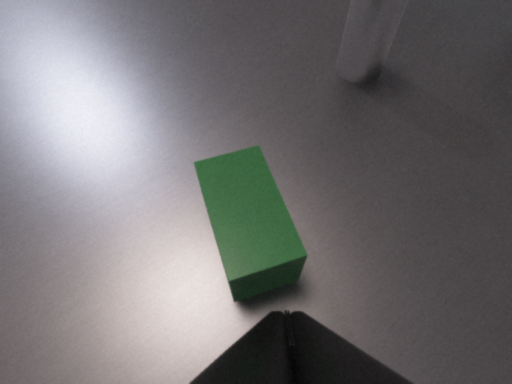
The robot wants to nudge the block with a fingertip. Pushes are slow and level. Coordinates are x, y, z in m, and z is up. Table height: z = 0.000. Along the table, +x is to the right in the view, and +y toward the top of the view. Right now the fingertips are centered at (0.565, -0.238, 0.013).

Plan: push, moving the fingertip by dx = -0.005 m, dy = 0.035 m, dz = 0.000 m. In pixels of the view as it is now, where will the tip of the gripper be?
(270, 237)

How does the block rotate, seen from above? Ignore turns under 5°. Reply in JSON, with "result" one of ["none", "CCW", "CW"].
{"result": "CCW"}
